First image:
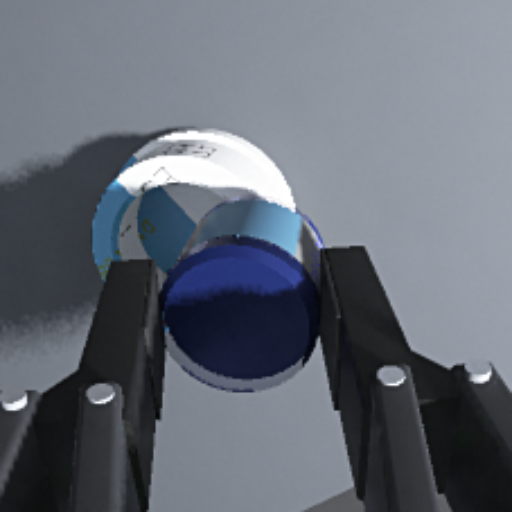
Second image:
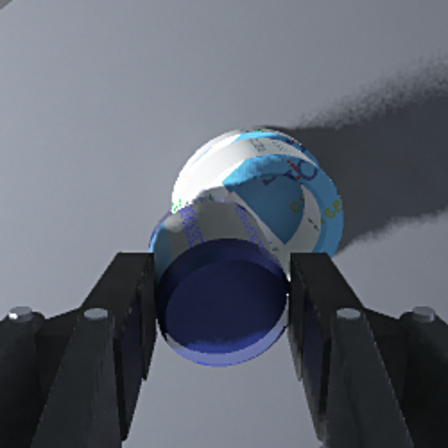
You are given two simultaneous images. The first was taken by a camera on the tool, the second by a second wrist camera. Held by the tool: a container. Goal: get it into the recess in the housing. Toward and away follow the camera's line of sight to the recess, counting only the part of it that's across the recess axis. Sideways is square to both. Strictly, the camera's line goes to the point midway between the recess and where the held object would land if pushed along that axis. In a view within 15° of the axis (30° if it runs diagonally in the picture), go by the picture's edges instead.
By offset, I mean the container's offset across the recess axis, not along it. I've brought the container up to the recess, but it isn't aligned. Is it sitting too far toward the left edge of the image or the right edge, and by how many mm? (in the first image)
The right edge, 18.5 mm
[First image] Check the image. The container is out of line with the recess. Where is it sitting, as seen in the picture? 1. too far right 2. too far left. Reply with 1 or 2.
1
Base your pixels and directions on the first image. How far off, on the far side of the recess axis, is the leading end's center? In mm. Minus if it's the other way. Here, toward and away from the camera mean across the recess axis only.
-12.0
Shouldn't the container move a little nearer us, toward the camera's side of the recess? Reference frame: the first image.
No
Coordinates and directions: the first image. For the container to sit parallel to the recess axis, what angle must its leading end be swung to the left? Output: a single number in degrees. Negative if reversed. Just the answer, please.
-2
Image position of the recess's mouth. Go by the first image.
(181, 250)
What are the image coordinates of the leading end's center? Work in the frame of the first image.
(257, 258)
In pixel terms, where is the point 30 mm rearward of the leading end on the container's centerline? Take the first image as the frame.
(241, 308)
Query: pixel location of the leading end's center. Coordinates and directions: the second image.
(205, 247)
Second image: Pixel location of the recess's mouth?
(269, 232)
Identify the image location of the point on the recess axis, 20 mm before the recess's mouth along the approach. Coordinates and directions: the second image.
(288, 259)
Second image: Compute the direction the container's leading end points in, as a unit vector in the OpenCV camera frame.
[-0.17, -0.36, 0.92]
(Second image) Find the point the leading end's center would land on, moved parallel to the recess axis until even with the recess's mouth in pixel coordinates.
(201, 239)
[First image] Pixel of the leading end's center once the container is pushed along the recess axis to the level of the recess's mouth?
(261, 249)
